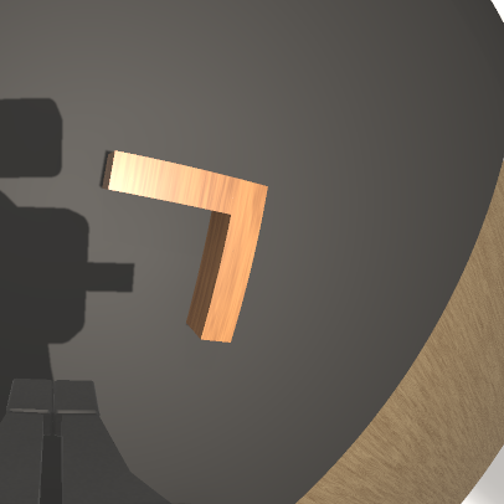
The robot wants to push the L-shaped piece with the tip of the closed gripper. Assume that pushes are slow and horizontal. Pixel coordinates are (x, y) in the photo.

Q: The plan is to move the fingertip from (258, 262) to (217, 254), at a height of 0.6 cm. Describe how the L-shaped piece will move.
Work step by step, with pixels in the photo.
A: In the photo, it goes mostly left.
The center of mass is at (203, 227). Projected to the push's height, it's at (198, 226).
The push's line passes below the center of mass.
Pushing left, below the center of mass, turns it clockwise.
Answer: It slides, and turns clockwise by about 10° (seen from above).
